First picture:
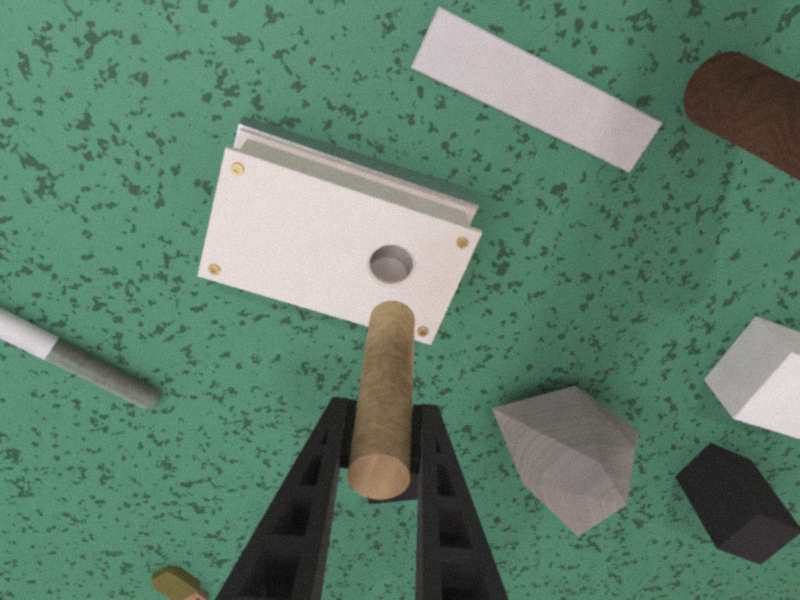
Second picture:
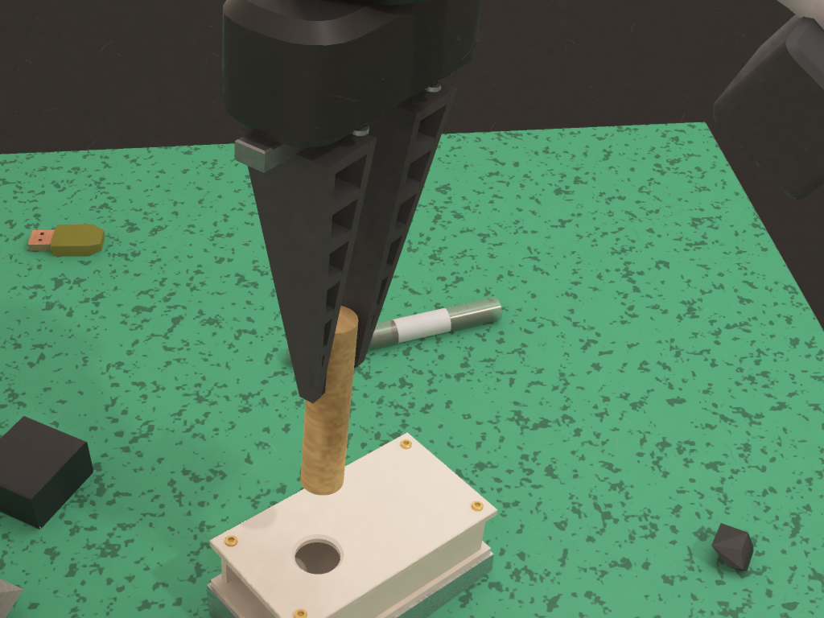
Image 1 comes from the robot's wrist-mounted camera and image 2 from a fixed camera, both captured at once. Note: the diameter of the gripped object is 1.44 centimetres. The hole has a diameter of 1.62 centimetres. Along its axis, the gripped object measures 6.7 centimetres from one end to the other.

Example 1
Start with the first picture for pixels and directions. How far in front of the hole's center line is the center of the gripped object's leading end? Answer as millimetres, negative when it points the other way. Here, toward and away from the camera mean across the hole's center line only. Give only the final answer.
+0.7

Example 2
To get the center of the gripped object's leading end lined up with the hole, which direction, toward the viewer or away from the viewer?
away

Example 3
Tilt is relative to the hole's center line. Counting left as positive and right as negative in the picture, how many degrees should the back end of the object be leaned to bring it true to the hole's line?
-2.0°

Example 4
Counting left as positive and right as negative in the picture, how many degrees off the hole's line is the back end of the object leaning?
2.0°
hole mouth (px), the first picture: (391, 266)
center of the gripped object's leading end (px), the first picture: (392, 319)
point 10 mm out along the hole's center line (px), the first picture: (390, 279)
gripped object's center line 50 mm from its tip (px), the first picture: (383, 426)
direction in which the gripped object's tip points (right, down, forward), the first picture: [0.03, -0.51, 0.86]
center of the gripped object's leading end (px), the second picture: (322, 480)
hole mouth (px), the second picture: (317, 554)
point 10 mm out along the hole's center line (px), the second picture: (318, 535)
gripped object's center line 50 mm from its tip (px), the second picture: (331, 363)
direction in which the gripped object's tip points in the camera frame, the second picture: [-0.10, 0.81, 0.58]
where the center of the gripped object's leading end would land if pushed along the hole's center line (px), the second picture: (318, 556)
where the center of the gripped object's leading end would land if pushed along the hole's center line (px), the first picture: (393, 264)
